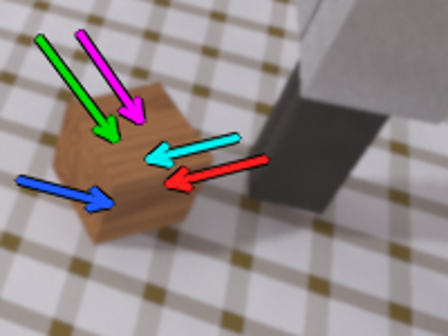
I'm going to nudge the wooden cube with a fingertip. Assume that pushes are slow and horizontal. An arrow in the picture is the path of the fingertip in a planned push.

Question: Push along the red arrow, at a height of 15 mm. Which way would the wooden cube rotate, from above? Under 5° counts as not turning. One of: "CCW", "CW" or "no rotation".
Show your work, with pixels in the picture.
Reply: The push goes from [265, 159] to [169, 183].
In the picture, it goes mostly left.
The center of mass is at [126, 162].
The push's line passes below the center of mass.
Pushing left, below the center of mass, turns it clockwise.
Answer: CW
